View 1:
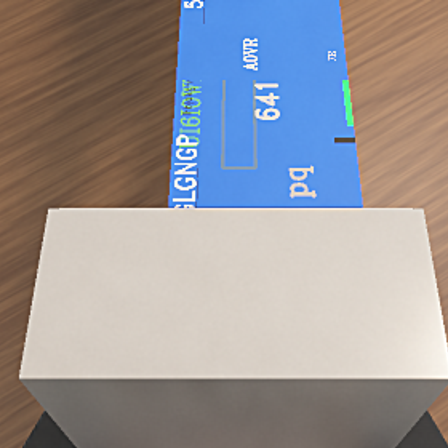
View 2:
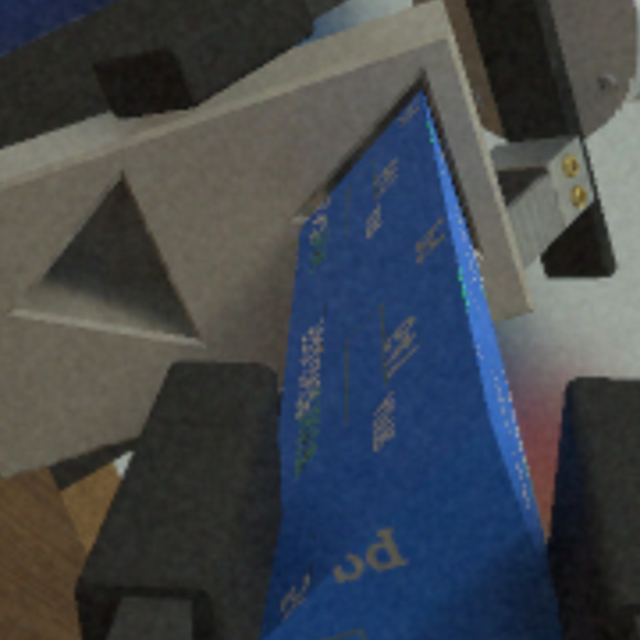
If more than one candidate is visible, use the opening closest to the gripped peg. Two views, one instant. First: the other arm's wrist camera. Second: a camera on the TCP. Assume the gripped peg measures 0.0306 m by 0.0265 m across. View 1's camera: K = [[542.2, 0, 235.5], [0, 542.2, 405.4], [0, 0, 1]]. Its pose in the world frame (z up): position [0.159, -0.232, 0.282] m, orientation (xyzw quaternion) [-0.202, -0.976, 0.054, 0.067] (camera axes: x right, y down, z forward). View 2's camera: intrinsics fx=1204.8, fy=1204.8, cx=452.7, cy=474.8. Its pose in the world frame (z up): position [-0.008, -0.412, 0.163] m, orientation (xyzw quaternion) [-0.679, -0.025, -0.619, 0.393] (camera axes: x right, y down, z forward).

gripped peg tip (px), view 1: [263, 244]
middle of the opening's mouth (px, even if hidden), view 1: [263, 273]
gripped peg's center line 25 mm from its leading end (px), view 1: [260, 138]
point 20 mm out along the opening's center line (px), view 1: [261, 182]
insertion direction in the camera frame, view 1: [0.00, 0.92, -0.39]
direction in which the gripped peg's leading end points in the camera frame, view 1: [0.00, 0.92, -0.39]
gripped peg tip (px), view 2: [400, 195]
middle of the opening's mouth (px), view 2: [399, 183]
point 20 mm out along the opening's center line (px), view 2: [403, 223]
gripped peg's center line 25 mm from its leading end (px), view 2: [405, 248]
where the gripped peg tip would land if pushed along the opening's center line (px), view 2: [398, 184]
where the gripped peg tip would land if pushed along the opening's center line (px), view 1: [263, 273]
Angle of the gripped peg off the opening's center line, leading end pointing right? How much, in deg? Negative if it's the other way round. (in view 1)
0
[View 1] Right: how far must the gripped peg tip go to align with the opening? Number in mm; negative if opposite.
0
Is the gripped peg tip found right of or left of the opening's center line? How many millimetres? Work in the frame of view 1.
0 mm
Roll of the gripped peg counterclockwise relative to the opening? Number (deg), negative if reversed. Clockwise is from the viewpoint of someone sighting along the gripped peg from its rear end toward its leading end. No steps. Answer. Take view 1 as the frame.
0
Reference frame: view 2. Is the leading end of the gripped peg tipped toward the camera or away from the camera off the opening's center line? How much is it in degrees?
0 degrees
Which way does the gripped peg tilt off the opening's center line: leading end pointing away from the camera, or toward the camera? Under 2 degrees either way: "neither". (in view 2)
neither
